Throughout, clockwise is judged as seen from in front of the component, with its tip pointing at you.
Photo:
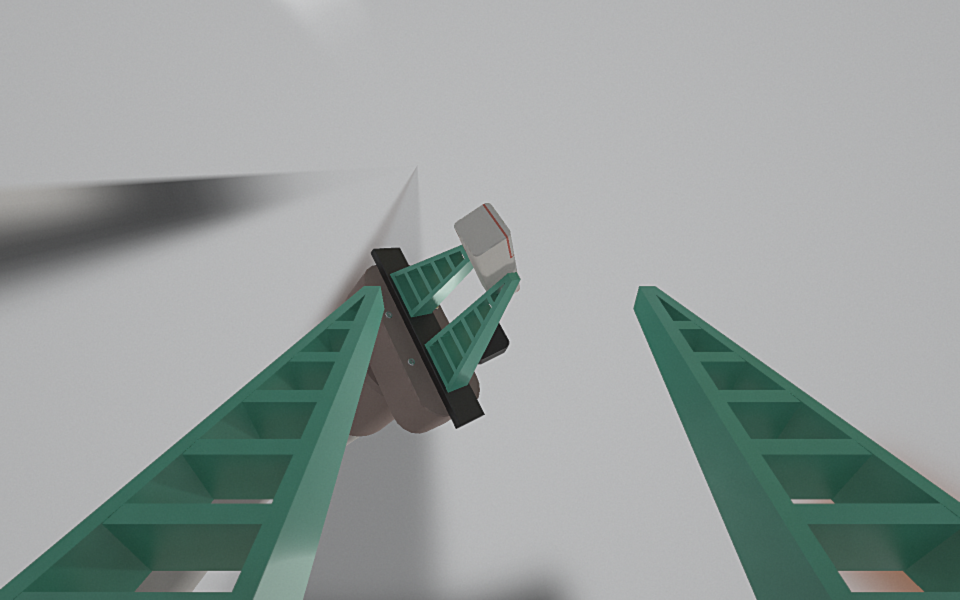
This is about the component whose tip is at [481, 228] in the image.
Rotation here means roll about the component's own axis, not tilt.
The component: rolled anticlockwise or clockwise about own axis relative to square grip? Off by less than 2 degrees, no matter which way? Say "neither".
anticlockwise
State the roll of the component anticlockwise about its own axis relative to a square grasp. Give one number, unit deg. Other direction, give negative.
4.6
